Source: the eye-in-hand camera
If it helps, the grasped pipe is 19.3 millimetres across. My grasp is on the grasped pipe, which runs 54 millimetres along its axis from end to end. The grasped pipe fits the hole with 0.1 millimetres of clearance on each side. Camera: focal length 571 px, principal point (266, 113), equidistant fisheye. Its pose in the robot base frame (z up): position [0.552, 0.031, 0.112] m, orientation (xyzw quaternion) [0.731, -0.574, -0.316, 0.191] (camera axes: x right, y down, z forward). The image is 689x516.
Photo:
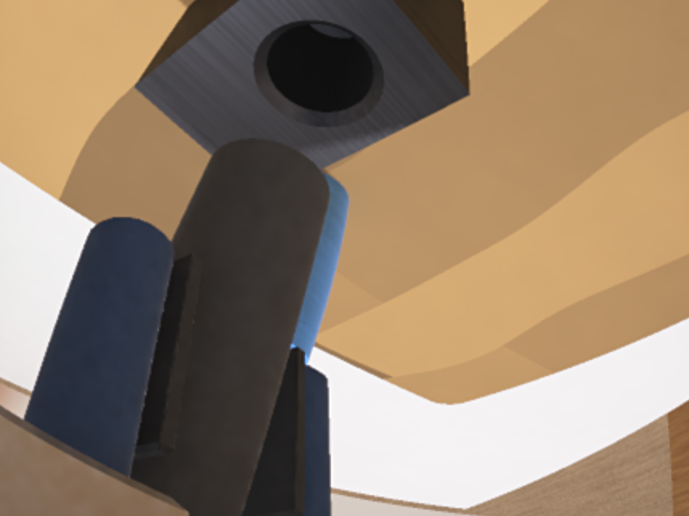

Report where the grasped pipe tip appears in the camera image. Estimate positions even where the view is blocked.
(267, 186)

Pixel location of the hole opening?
(317, 77)

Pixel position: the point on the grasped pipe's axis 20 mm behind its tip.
(227, 295)

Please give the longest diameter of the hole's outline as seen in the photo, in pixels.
110

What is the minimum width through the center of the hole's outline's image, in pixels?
86

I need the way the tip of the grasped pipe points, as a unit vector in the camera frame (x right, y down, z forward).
[0.26, -0.62, 0.74]

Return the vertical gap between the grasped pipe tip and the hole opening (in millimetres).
23

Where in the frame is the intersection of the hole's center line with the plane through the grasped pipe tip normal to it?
(289, 173)

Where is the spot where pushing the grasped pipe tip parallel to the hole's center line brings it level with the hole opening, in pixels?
(298, 90)

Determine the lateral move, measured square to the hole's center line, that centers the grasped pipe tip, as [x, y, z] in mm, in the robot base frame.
[4.2, -2.7, 0.0]

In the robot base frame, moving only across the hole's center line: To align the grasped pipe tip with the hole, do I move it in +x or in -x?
+x

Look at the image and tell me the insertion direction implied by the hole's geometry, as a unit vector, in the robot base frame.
[0.00, 0.00, -1.00]

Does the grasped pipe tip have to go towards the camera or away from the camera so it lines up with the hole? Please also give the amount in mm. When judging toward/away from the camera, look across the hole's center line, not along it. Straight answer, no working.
4 mm towards

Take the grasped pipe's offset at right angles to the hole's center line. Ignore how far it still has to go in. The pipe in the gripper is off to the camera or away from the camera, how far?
Away from the camera, 4 mm.

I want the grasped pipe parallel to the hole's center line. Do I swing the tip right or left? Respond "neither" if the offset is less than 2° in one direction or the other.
neither

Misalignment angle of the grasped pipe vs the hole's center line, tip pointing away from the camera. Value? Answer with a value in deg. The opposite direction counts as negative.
1.1

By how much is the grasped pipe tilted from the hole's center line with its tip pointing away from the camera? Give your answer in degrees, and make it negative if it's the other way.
1.1
